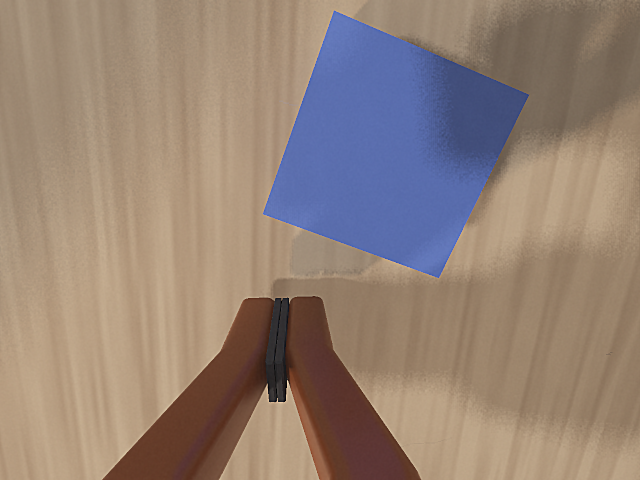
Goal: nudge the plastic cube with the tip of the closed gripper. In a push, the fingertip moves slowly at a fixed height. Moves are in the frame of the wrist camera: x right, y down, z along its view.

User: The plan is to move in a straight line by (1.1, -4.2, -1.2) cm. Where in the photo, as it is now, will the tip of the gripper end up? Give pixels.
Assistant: (320, 155)

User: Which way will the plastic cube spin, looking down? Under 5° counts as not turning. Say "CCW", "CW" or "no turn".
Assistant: CW
